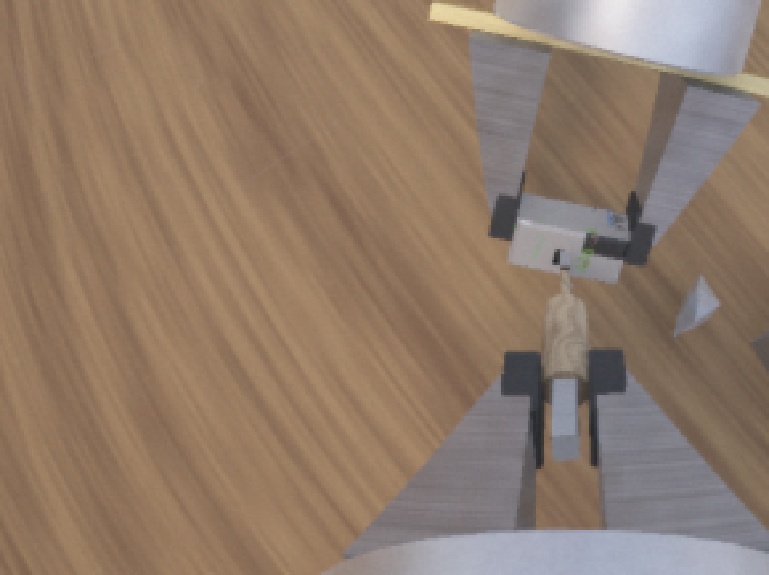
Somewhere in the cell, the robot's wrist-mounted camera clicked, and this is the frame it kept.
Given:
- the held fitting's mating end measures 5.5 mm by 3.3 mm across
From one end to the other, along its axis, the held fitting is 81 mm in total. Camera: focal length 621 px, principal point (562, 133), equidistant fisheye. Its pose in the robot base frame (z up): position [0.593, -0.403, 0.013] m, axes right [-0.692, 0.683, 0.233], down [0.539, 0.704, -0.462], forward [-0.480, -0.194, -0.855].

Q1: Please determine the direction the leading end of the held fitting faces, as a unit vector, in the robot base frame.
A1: [-0.62, -0.40, -0.67]
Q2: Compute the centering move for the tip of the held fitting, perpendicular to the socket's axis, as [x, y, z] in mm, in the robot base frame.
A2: [2.3, 0.6, -3.2]
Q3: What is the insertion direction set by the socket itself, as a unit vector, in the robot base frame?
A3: [-0.68, -0.47, -0.57]
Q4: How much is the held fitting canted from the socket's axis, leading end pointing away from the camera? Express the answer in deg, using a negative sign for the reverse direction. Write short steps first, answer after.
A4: Leading end at (565, 258)
50 mm back along its center line: (565, 357)
If it were straight, that would be at (561, 377)
The difference has a component of 18.9 px toward the camera
At about 2.69 px/mm, that's 18.9 / 2.69 = 7.0 mm
Its tail end leans asin(7.0 / 50) = 8° that way, so its leading end points away from the camera
Answer: +8
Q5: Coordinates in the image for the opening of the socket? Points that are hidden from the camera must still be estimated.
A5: (559, 257)
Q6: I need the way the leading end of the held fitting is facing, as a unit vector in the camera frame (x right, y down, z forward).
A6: [0.00, -0.30, 0.95]
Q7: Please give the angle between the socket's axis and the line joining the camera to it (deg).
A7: 37
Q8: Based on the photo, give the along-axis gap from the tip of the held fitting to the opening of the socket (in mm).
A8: 5.0
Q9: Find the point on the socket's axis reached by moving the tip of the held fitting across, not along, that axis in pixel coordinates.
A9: (558, 267)
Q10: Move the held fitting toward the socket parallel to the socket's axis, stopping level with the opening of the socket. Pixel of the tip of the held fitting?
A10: (565, 249)
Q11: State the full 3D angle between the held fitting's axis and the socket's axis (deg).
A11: 8
